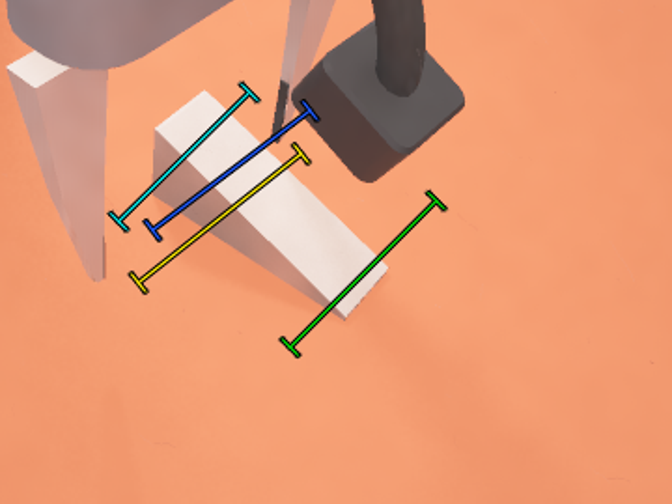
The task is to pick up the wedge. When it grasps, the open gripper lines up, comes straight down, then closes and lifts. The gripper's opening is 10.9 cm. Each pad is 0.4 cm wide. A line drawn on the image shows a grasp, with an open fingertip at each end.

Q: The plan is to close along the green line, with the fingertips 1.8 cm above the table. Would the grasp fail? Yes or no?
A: Yes
